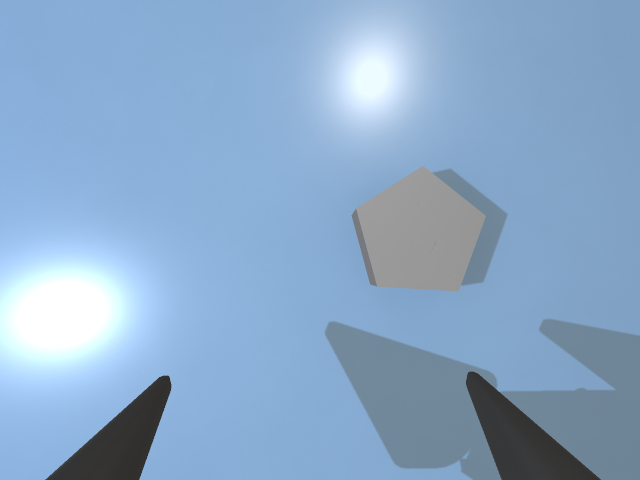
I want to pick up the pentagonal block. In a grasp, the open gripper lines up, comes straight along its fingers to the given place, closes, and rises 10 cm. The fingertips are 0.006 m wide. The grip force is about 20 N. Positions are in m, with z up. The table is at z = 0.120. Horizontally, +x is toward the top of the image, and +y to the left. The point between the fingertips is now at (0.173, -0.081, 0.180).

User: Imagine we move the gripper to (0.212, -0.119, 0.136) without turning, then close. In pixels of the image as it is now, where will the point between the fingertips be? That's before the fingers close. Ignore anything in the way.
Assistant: (413, 246)

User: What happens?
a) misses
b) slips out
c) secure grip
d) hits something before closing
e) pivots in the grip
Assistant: c
